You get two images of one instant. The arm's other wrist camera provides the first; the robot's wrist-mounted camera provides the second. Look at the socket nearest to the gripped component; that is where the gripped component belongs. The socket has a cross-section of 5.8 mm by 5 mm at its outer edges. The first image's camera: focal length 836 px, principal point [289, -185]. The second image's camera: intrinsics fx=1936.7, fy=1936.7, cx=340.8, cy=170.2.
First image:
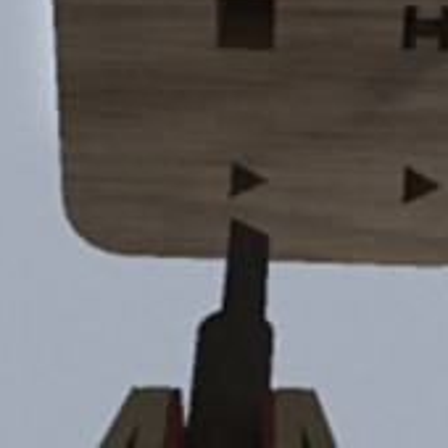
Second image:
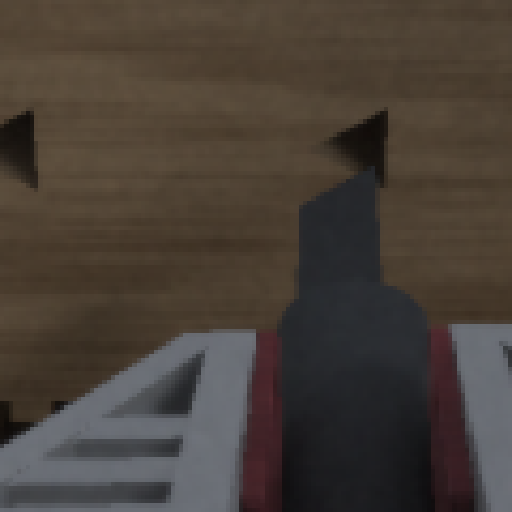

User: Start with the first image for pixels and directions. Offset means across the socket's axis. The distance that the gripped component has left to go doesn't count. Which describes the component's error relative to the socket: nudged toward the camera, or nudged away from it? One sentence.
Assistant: It's nudged away from the camera.

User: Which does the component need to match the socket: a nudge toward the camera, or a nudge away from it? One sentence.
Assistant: It needs a nudge toward the camera.

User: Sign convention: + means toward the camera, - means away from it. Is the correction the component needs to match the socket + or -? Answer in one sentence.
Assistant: The correction is +.

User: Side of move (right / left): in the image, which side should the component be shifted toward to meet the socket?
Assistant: Left

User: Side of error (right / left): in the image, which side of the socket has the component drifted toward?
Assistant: Right

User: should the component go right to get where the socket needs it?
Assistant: no
